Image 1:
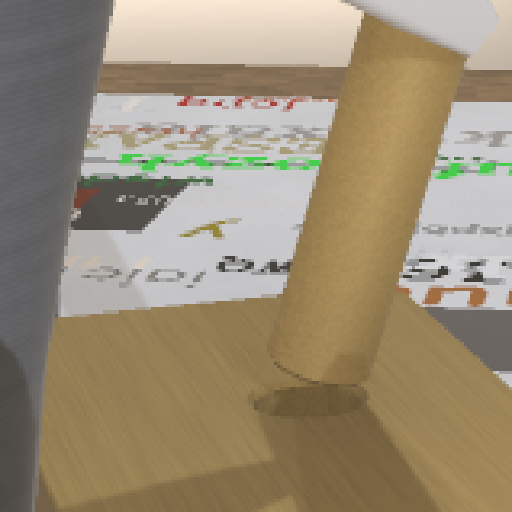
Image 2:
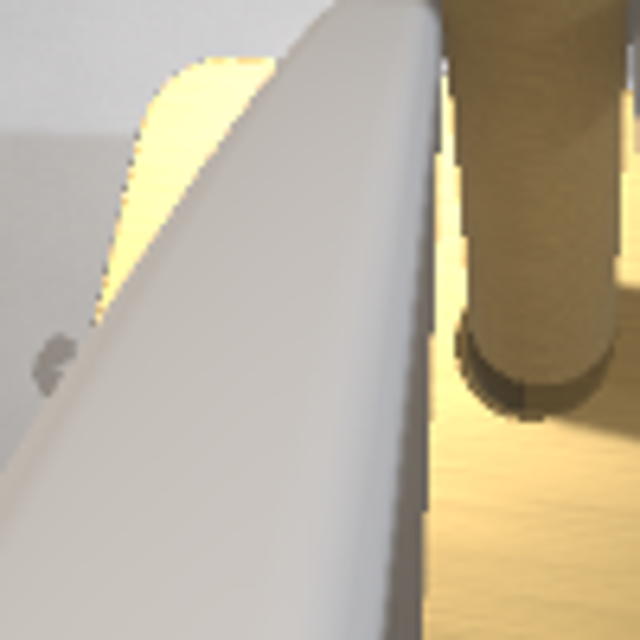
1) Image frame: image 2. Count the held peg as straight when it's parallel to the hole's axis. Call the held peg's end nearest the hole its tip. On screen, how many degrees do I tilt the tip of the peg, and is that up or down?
13°, up
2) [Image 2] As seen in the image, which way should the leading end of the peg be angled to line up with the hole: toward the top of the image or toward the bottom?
top
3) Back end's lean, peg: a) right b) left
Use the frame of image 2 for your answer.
a
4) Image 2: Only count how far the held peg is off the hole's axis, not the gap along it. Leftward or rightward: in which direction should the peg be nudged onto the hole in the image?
Leftward
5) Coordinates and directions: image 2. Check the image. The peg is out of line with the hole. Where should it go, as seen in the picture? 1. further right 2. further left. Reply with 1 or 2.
2
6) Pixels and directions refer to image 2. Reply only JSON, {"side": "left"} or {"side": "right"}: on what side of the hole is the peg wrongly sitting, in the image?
{"side": "right"}
